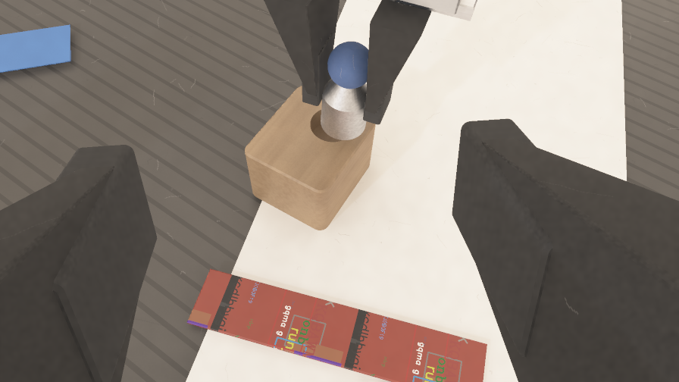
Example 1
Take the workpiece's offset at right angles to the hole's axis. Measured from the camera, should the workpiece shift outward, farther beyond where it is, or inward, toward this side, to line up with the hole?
Outward
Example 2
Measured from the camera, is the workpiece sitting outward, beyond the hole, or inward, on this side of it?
Inward
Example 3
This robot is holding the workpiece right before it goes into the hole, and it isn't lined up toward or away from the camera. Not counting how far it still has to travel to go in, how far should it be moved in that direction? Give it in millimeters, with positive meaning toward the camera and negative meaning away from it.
-4.8 mm
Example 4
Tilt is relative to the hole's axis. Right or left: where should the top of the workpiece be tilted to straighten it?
left
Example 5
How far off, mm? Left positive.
-5.6 mm
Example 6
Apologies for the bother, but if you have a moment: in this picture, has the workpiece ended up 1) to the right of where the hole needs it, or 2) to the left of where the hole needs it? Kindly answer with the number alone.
1
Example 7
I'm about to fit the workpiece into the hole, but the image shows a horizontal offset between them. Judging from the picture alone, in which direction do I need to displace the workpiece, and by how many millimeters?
Left, 5.6 mm.
